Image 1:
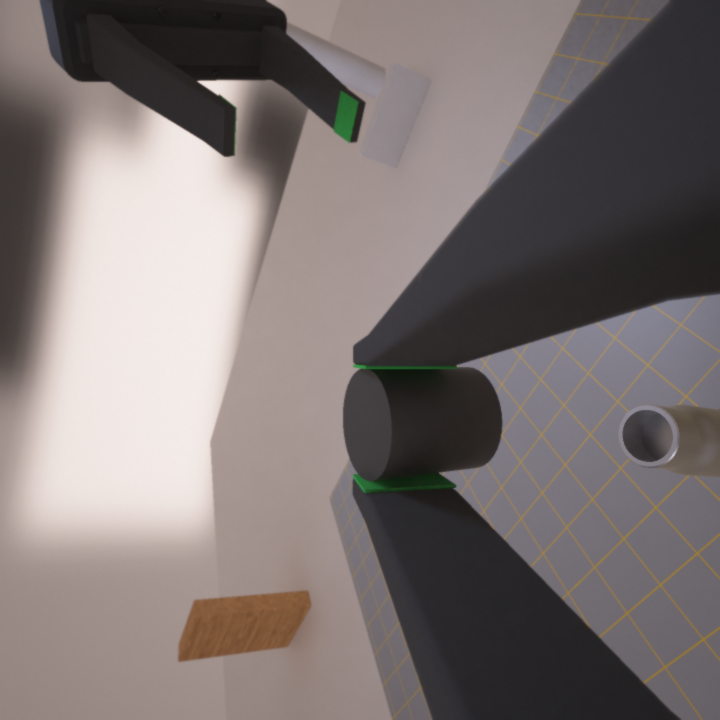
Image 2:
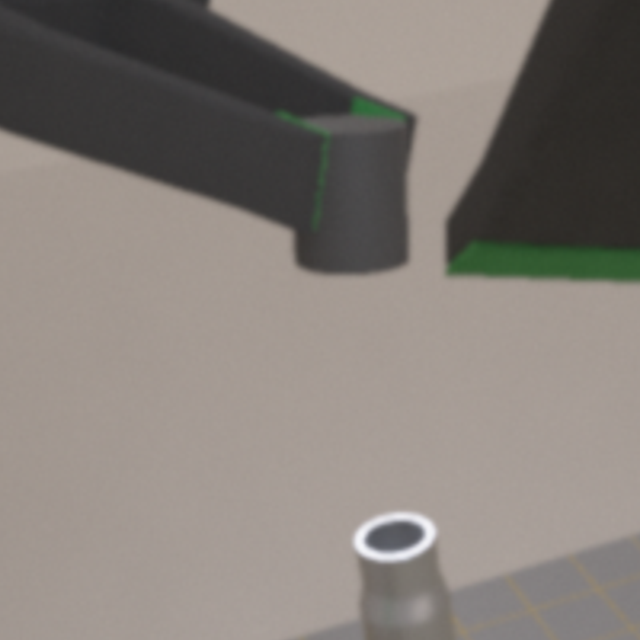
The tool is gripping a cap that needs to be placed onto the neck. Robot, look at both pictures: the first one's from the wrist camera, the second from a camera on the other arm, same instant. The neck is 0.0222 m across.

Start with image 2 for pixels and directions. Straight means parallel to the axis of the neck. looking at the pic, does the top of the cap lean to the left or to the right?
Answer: right
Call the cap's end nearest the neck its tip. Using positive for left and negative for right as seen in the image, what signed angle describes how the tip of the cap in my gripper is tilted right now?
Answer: 5.8°
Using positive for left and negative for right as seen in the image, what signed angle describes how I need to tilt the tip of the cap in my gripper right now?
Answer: -5.8°
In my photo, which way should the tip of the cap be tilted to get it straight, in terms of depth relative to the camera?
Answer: Away from the camera
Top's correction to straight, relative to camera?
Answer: 5.6° toward the camera.
